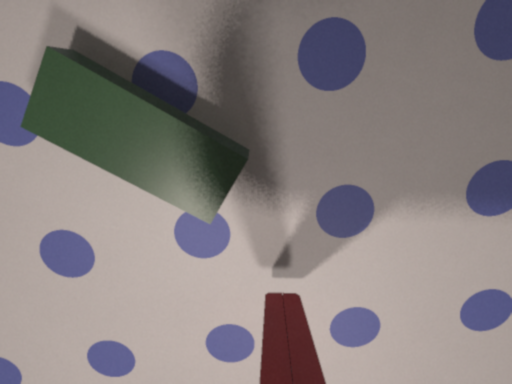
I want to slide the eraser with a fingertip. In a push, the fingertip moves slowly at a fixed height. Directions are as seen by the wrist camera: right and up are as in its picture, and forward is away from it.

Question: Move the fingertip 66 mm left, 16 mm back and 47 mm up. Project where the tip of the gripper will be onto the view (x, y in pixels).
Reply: (59, 153)

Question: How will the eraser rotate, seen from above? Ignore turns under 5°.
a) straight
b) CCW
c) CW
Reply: a
